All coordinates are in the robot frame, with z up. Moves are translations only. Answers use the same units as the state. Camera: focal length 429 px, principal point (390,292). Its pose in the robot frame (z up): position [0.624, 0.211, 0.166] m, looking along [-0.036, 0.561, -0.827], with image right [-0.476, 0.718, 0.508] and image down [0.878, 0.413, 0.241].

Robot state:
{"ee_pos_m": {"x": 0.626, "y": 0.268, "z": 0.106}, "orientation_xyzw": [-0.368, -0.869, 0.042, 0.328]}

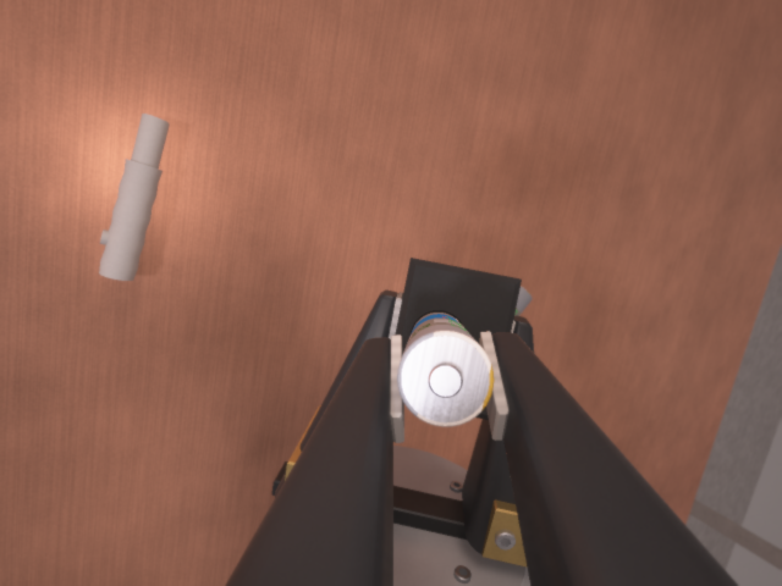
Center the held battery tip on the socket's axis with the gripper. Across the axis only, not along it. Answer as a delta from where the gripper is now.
{"x": 0.000, "y": 0.000, "z": 0.000}
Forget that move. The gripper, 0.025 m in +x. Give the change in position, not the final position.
{"x": 0.025, "y": 0.000, "z": 0.000}
